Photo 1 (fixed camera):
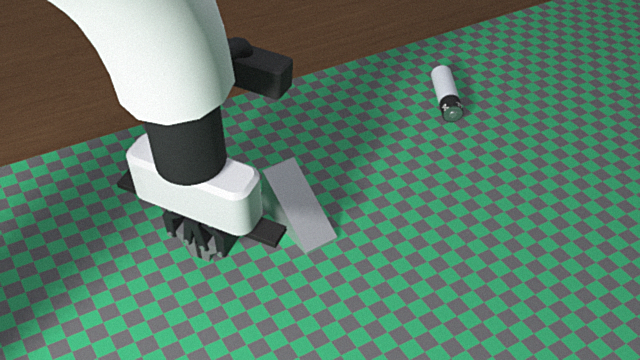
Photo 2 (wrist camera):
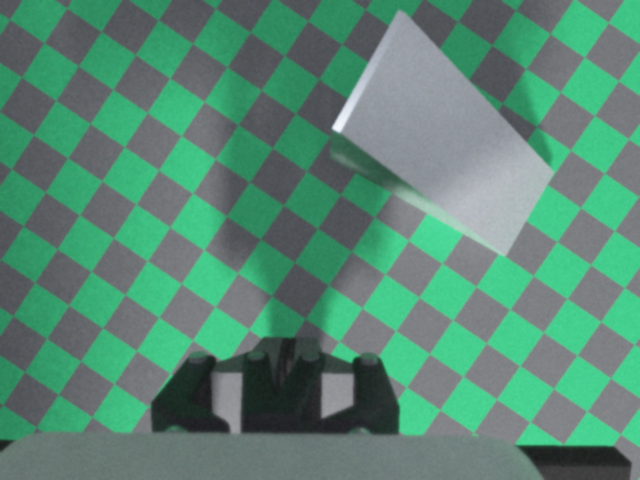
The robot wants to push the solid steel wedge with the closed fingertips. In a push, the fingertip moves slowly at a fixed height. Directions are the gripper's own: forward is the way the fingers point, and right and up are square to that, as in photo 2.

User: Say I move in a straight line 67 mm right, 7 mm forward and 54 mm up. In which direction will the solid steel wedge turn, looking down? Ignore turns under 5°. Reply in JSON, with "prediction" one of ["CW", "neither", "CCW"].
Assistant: {"prediction": "CCW"}

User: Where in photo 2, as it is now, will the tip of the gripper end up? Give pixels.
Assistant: (507, 199)

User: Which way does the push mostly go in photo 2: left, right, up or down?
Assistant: right

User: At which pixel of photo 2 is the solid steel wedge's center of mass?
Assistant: (424, 142)

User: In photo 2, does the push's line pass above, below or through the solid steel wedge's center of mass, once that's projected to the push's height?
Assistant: Below it

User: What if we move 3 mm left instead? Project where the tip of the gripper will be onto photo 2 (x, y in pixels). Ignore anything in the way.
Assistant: (281, 372)
